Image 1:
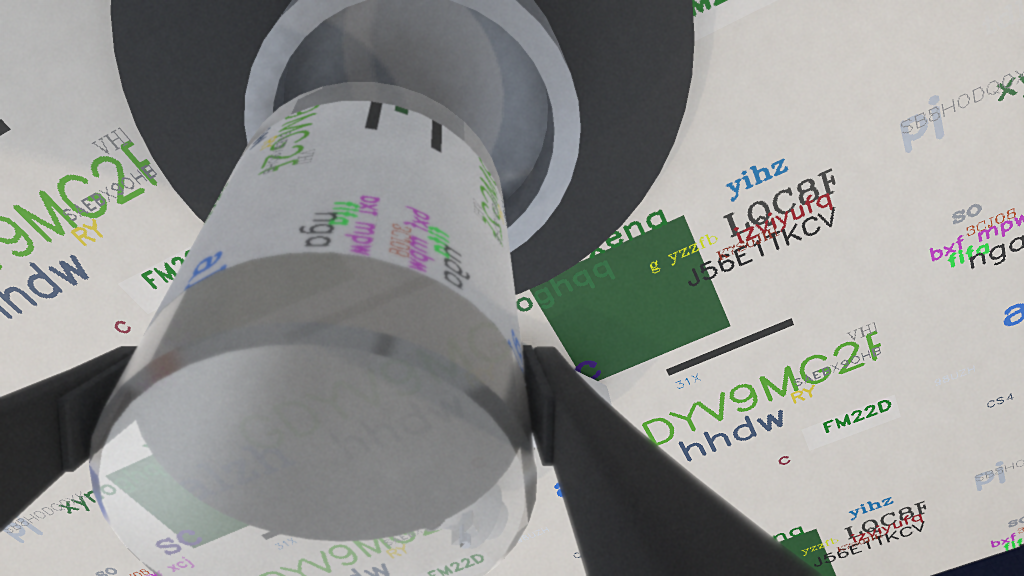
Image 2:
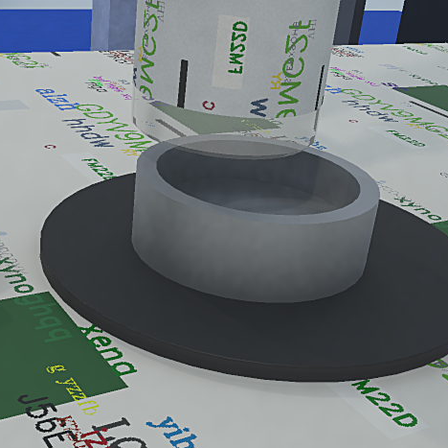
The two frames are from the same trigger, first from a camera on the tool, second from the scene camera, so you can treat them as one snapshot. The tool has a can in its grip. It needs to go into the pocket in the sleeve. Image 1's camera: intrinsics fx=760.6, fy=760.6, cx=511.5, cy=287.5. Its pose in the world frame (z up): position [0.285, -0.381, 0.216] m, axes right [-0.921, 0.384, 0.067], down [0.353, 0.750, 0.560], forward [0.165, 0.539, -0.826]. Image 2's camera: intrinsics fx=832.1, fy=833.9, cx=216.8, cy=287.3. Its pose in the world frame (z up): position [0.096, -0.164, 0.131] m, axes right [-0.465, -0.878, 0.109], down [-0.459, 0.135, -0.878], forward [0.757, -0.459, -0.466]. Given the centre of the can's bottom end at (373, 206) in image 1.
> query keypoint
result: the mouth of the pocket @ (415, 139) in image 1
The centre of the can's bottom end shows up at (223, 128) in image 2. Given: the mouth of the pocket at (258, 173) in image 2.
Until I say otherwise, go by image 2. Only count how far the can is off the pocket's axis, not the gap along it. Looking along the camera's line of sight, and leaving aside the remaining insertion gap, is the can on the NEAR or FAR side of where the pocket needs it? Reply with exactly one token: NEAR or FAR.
FAR

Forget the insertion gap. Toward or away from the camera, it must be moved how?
Toward the camera

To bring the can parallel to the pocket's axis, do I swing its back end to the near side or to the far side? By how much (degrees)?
0.0 degrees

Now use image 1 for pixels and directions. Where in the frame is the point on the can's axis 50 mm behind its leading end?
(351, 325)

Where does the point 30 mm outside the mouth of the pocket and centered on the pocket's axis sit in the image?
(410, 193)

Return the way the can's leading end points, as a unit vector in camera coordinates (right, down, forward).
[-0.07, -0.56, 0.83]

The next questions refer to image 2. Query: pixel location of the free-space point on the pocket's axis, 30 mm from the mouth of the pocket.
(270, 87)

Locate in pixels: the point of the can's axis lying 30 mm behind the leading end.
(233, 41)

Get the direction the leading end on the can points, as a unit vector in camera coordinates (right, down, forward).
[-0.11, 0.88, 0.47]

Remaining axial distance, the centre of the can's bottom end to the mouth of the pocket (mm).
11 mm

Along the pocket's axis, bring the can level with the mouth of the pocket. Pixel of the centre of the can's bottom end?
(219, 160)

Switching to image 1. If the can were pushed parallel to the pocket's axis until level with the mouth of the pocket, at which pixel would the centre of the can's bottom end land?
(376, 185)
